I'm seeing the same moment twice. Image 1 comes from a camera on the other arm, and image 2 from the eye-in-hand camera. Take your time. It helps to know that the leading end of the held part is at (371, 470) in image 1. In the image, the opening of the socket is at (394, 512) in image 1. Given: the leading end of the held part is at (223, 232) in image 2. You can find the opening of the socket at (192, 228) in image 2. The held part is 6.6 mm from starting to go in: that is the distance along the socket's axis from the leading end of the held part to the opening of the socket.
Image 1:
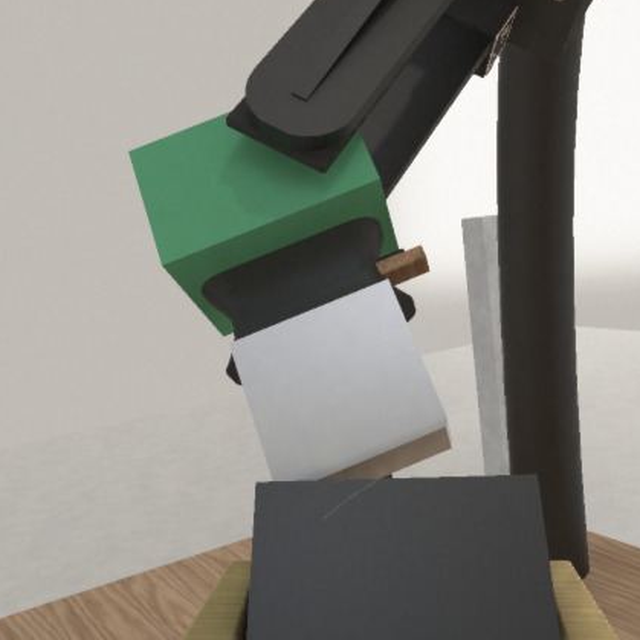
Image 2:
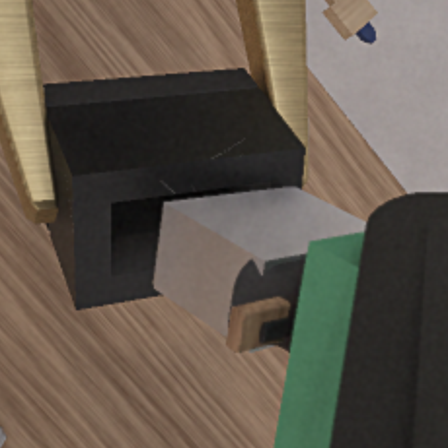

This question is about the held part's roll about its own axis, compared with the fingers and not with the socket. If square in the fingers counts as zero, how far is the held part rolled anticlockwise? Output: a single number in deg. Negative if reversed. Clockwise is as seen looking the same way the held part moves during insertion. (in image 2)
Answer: -16.5
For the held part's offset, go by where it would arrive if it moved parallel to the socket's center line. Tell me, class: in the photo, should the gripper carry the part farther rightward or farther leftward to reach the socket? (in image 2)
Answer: It should carry it farther leftward.
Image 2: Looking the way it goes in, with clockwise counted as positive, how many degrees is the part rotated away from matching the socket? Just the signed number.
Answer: +11.0
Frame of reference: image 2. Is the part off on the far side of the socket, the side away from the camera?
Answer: No
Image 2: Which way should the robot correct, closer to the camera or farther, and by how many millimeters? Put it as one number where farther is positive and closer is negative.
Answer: +0.7 mm
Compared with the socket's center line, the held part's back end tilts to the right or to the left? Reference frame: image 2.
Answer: Right
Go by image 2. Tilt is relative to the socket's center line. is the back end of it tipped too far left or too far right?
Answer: right
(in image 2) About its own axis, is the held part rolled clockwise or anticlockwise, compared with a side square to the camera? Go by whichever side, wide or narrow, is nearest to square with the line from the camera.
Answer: Anticlockwise
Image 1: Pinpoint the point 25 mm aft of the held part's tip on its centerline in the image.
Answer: (324, 343)
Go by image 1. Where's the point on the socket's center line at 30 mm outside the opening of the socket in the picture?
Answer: (388, 358)
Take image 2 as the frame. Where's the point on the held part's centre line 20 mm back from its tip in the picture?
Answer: (293, 272)
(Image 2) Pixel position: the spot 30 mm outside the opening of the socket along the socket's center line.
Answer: (243, 323)
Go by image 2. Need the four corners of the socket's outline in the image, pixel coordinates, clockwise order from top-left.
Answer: (110, 202), (271, 181), (265, 251), (111, 276)
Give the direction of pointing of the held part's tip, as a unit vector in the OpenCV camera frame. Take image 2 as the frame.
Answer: [-0.73, -0.31, 0.61]
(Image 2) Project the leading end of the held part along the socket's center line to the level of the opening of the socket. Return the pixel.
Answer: (212, 213)
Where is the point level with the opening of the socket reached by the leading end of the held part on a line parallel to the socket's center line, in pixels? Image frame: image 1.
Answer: (372, 507)
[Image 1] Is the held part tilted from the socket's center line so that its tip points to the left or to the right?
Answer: Right
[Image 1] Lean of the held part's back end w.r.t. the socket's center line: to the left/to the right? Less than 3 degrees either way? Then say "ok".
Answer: Left
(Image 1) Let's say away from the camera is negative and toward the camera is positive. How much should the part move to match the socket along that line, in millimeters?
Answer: -2.7 mm
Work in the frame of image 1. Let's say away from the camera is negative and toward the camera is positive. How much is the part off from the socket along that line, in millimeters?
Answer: +2.7 mm
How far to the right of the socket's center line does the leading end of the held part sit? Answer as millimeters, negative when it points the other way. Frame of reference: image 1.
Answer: -3.8
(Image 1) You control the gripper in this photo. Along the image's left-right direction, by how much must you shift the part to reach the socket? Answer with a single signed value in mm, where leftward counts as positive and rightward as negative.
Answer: -3.8 mm
